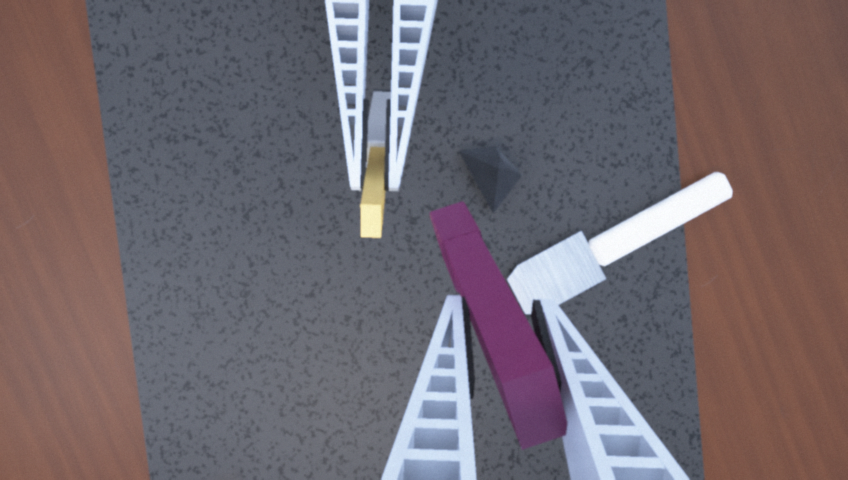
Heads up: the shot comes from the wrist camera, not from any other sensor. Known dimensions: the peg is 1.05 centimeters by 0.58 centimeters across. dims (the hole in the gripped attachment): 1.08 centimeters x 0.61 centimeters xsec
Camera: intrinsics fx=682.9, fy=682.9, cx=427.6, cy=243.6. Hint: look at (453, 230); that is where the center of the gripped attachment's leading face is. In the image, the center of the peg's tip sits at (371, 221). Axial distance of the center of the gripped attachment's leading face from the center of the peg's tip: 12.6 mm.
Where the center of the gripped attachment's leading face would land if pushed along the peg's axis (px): (451, 209)
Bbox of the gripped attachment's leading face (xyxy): [428, 200, 477, 259]
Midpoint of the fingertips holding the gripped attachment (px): (499, 306)

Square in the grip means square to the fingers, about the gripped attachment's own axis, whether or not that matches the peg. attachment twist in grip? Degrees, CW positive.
-19°

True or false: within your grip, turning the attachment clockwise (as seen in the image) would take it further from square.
False

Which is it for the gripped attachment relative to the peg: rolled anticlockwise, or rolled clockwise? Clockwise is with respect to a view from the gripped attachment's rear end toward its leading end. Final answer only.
Anticlockwise

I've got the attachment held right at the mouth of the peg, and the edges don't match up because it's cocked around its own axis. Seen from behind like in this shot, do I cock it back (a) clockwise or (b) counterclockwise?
a
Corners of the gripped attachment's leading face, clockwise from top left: (428, 211), (463, 200), (477, 248), (443, 259)
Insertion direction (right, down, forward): [-0.02, -0.49, 0.87]

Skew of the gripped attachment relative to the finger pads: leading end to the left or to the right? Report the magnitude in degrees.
Left, 8°

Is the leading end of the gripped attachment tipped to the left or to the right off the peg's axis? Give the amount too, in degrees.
Left, 7°

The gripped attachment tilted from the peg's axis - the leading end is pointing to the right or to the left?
Left
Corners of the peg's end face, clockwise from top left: (360, 204), (381, 204), (381, 237), (361, 236)

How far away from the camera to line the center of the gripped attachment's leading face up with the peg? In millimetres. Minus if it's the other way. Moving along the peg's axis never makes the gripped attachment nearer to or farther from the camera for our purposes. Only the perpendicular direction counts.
4.1

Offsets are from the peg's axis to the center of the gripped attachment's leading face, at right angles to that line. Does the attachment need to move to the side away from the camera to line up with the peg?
Yes

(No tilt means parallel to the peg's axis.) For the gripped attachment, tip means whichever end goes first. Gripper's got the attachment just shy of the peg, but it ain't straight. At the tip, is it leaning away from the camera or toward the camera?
Away
